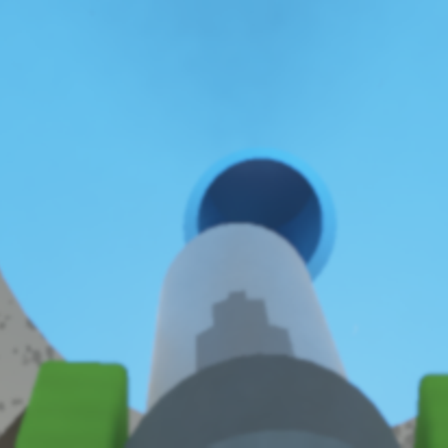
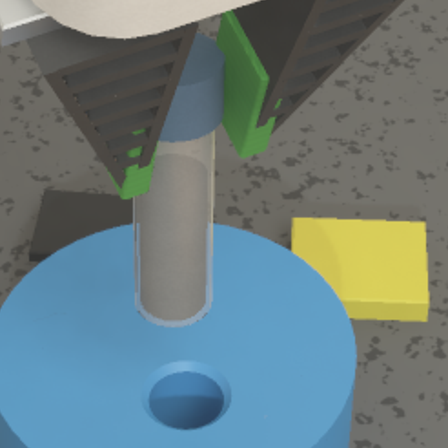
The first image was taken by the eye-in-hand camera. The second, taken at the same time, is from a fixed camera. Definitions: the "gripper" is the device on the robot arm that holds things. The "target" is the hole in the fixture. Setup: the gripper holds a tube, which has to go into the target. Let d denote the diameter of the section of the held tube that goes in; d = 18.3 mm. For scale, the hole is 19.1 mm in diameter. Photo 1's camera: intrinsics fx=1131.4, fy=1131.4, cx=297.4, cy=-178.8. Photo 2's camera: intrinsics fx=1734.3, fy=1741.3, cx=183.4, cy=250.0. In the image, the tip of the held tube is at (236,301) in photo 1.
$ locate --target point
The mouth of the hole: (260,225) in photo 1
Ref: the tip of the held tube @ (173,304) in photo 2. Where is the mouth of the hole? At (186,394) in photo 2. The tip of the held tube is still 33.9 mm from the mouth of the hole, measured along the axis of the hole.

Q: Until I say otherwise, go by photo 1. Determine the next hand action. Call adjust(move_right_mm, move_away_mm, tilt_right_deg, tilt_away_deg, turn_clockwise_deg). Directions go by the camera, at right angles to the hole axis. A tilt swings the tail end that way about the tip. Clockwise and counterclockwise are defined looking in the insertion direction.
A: adjust(2.8, 0.6, -3, 4, 0)
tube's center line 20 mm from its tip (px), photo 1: (242,356)
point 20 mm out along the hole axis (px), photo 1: (259,269)
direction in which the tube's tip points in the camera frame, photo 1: [-0.09, 0.14, 0.99]
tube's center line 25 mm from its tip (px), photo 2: (173,221)
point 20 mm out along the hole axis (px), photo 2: (185,341)
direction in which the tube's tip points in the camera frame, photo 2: [0.00, 0.77, 0.64]
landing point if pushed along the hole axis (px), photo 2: (175,397)
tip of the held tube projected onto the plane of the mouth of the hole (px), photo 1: (241,221)
